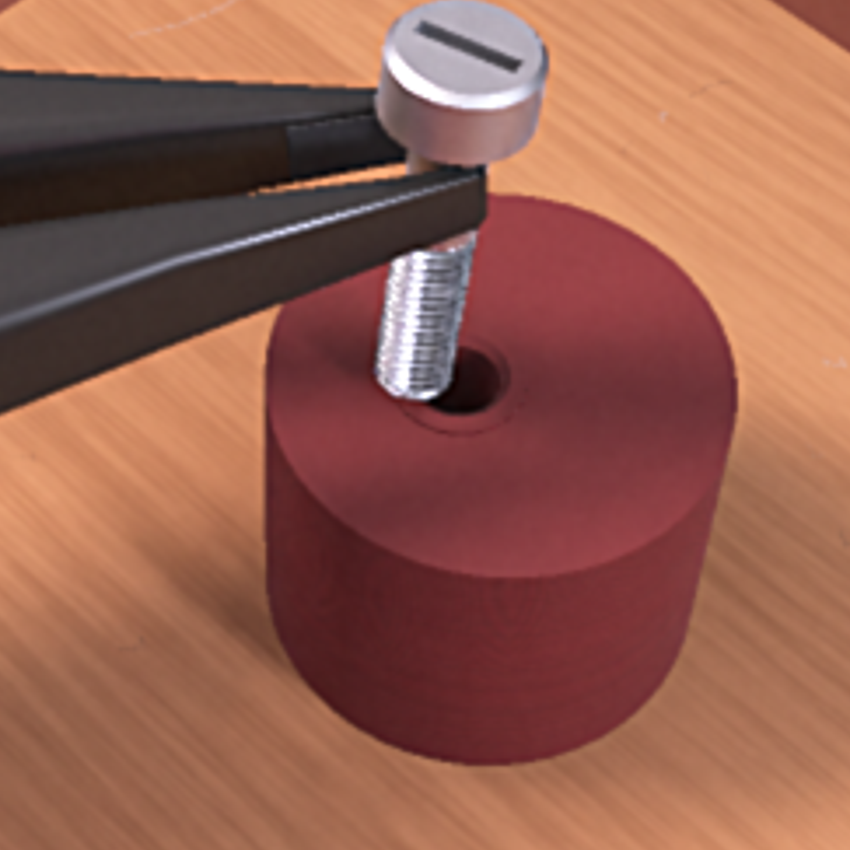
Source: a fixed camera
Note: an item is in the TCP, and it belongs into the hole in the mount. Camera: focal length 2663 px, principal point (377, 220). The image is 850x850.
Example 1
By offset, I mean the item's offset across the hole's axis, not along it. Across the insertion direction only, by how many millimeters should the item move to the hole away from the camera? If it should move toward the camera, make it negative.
+3 mm

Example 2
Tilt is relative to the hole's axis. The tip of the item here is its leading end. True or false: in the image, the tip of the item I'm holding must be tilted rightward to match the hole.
True

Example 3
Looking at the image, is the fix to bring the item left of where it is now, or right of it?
The fix is to bring it right.

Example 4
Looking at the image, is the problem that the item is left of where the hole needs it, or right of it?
It's left of it.

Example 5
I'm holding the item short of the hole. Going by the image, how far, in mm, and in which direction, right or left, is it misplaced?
10 mm, left

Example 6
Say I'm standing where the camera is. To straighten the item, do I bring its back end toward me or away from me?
Toward
